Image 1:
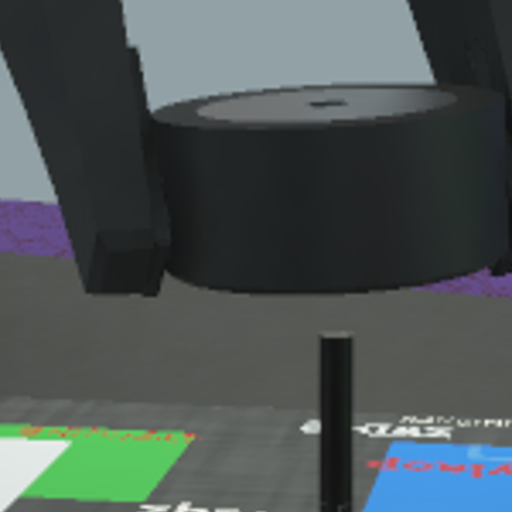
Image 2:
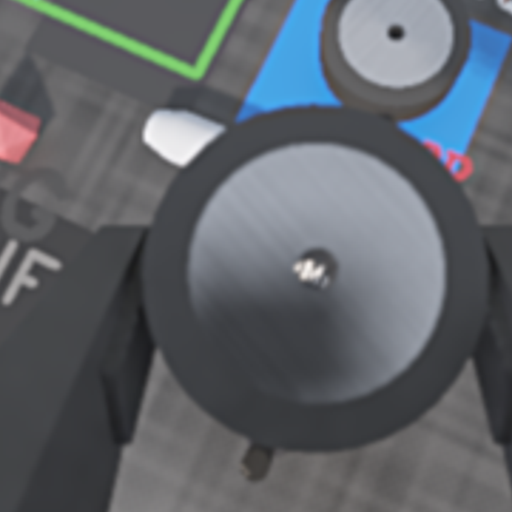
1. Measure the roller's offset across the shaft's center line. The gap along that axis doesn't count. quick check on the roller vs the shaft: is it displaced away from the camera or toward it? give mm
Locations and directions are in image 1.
toward the camera, 25.7 mm
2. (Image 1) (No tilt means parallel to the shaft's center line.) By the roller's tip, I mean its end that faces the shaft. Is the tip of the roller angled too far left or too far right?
Too far right
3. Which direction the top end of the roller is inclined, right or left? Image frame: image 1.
It is inclined to the left.
